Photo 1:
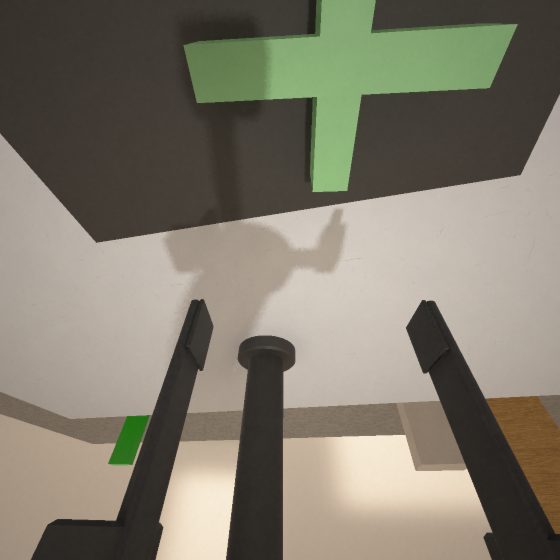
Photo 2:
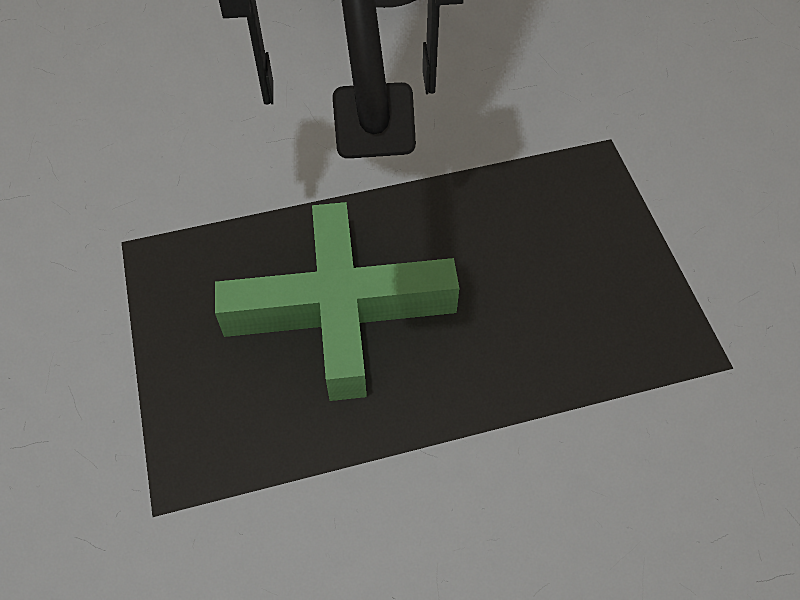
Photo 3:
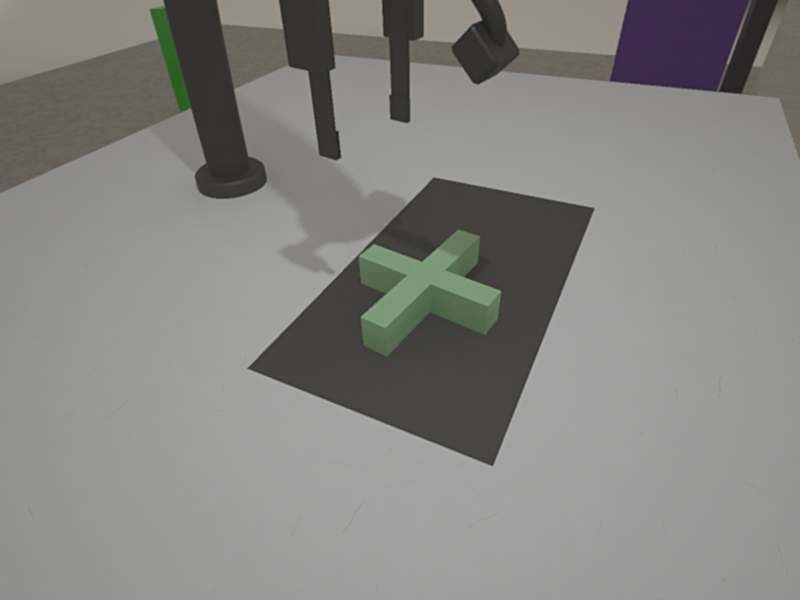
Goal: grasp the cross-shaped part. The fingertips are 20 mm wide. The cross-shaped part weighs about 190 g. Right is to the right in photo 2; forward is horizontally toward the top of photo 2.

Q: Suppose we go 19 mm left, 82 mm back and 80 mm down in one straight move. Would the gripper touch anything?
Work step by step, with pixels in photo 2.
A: Path of the gripper's tip: [349, 87] to [322, 275]
Height above the table: 134 mm to 54 mm
Nothing is in the way.
Answer: No
